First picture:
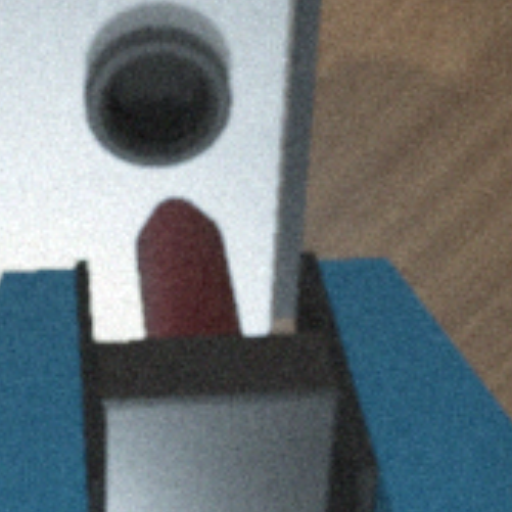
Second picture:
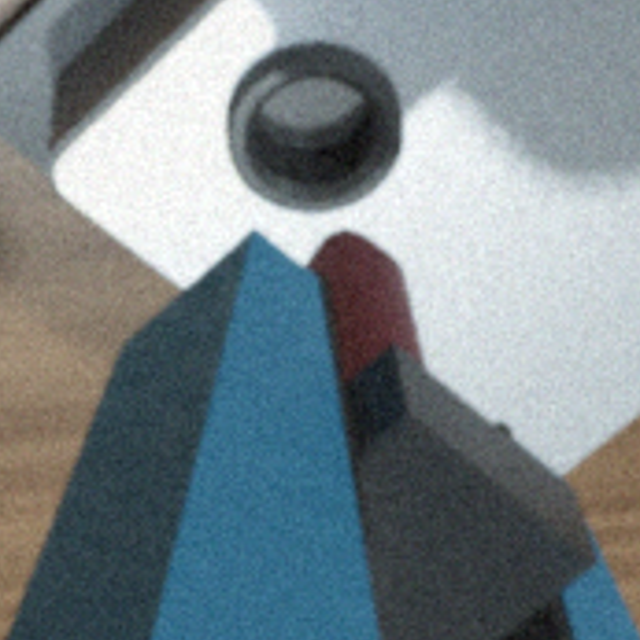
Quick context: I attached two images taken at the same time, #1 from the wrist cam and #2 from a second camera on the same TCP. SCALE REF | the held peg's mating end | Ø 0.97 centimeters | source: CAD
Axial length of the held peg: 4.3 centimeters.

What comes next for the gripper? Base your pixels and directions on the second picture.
It's lined up and straight, so slide it straight in.
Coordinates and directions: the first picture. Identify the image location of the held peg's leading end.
[174, 216]
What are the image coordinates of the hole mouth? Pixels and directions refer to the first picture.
[158, 106]
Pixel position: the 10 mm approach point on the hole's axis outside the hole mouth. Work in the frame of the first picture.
[165, 147]
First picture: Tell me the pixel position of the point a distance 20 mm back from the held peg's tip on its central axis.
[192, 326]
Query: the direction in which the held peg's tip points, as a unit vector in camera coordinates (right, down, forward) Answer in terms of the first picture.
[-0.11, -0.50, 0.86]
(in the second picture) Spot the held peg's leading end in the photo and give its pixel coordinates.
[344, 254]
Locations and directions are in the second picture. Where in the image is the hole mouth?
[316, 138]
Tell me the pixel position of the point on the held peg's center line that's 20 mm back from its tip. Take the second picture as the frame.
[368, 384]
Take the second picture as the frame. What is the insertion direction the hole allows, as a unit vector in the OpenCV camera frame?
[-0.11, -0.50, 0.86]
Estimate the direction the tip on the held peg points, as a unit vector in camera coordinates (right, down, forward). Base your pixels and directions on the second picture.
[-0.11, -0.50, 0.86]
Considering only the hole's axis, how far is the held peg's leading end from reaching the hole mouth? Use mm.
23.4 mm
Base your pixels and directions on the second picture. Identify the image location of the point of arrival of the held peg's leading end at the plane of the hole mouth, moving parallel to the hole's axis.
[323, 132]
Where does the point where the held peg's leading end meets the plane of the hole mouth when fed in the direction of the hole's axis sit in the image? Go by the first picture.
[158, 113]
